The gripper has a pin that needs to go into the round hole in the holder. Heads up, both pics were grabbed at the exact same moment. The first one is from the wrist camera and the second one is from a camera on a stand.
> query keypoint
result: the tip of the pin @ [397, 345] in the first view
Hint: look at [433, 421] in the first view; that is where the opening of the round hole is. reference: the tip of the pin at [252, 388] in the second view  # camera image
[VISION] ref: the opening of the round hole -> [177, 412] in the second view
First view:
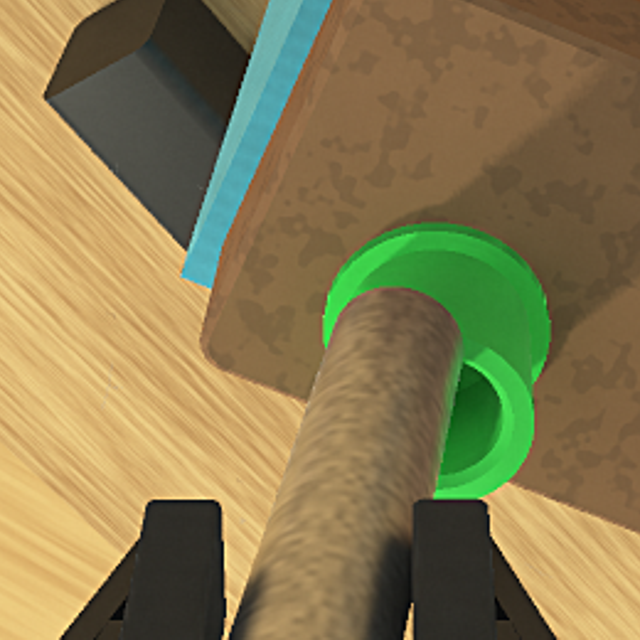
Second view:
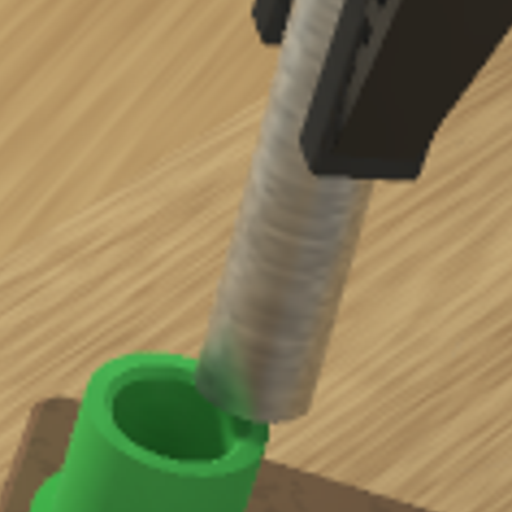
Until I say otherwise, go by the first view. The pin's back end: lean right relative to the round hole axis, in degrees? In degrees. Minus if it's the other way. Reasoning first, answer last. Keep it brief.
Tip at [397, 345]
30 mm back along its center line: [341, 549]
If it were straight, that would be at [384, 555]
The difference has a component of 42.9 px left
At about 13.29 px/mm, that's 42.9 / 13.29 = 3.2 mm
Its back end leans asin(3.2 / 30) = 6° that way, so its tip points right
So: -6
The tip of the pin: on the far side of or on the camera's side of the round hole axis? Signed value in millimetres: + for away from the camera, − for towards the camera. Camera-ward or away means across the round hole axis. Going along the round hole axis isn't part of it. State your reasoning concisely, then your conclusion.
The first view: tip at [397, 345], round hole at [433, 421]
The second view: tip at [252, 388], round hole at [177, 412]
Let g be the gap along the axis, d the offset away from the first view's camera, and s the offset to the right in the first view
s ≈ -3.6 mm
In the first view it looks -6.5 mm out along the axis: 0.55 g + 0.84 d + 0.01 s = -6.5
In the second view it looks 4.4 mm out along the axis: 0.8 g - 0.22 d - 0.57 s = 4.4
Solving: g = 0.7 mm, d = -8.1 mm
So: -8.1
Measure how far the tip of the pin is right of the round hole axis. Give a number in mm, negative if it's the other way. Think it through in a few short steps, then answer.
Tip at [397, 345], round hole at [433, 421]
Gap along the axis ≈ 0.8 mm
Pushed straight in, it lands at [397, 341]
Its miss has a component of 39.6 px left
Scale that way ≈ 11.05 px/mm
Offset = 39.6 / 11.05 = 3.6 mm
So: -3.6
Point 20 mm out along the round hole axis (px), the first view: [429, 559]
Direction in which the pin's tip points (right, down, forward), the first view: [0.15, -0.31, 0.94]
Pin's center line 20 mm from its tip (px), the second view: [301, 213]
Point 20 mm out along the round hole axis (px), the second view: [227, 249]
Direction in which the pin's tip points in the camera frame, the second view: [-0.22, 0.84, 0.50]
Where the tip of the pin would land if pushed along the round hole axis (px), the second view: [250, 394]
